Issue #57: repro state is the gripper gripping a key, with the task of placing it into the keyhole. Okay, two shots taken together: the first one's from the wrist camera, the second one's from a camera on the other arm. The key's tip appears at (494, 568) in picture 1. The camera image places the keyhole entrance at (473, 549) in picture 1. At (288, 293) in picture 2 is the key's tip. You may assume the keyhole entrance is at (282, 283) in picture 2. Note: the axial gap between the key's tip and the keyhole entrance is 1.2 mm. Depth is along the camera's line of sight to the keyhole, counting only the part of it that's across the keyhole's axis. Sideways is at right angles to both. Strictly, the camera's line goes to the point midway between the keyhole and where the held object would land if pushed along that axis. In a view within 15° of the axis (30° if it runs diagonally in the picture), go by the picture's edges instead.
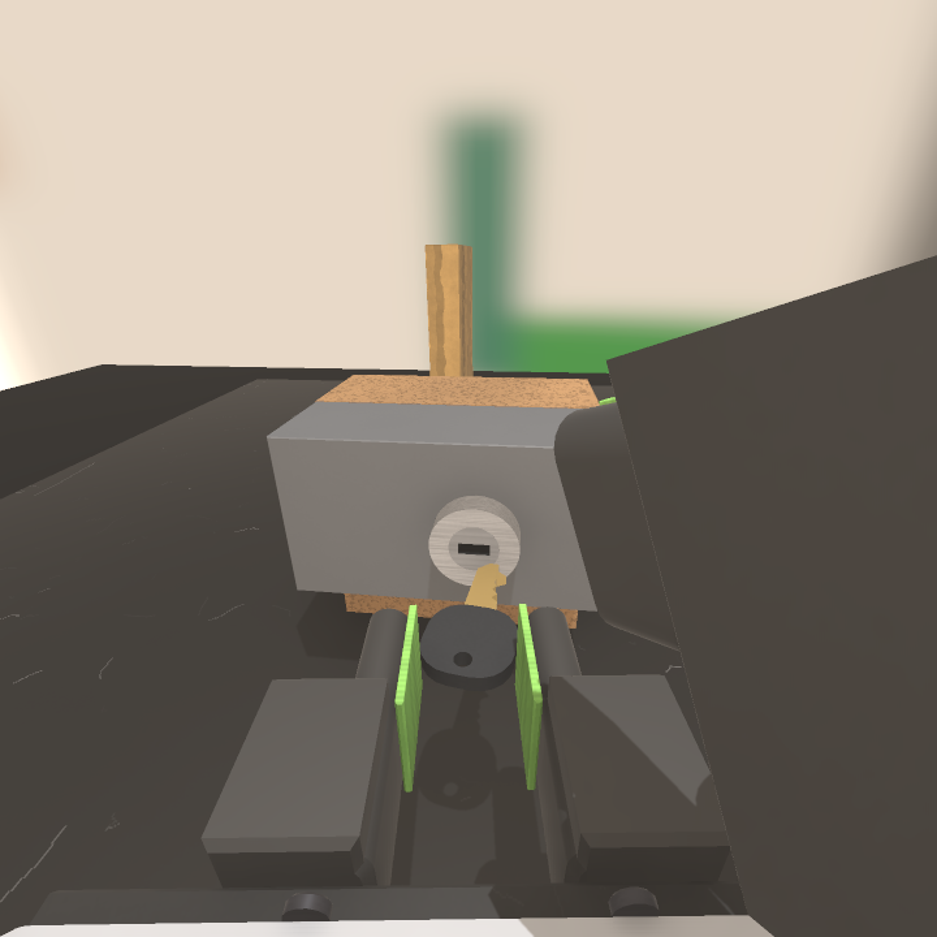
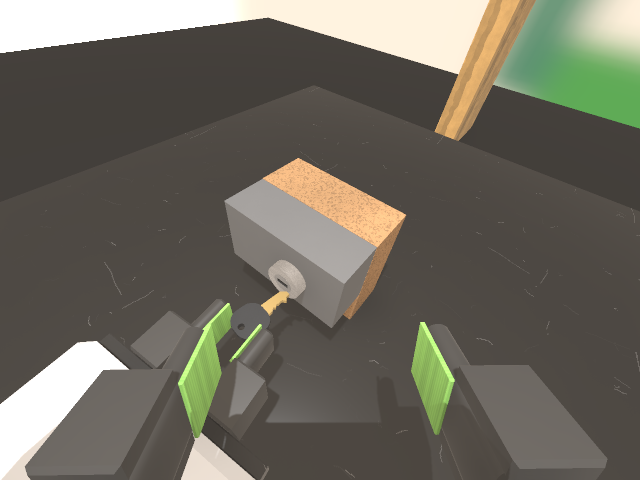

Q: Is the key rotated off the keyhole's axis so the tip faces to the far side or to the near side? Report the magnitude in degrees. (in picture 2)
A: near side, 3°
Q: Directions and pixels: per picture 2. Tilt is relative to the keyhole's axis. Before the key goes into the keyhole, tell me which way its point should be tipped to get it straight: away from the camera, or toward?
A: Away
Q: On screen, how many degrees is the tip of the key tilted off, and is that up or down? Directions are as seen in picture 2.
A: 7°, down
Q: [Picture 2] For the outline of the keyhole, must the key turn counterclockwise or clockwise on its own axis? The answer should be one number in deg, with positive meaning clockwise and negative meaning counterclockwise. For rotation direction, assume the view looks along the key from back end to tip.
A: 0
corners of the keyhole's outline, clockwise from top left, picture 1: (457, 543), (489, 545), (489, 555), (458, 553)
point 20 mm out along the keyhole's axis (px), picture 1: (465, 598)
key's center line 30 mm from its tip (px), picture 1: (468, 649)
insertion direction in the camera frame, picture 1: [0.11, -0.41, 0.90]
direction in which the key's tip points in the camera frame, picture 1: [0.24, -0.40, 0.88]
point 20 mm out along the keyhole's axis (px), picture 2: (259, 304)
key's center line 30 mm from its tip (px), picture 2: (248, 323)
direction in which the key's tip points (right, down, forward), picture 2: [0.71, -0.47, 0.52]
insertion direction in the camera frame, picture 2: [0.62, -0.54, 0.57]
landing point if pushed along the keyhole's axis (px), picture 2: (289, 292)
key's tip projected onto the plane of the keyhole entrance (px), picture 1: (494, 565)
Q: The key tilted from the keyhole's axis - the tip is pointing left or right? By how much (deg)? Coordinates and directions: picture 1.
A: right, 7°
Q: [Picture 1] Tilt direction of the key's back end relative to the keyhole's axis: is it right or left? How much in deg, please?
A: left, 7°
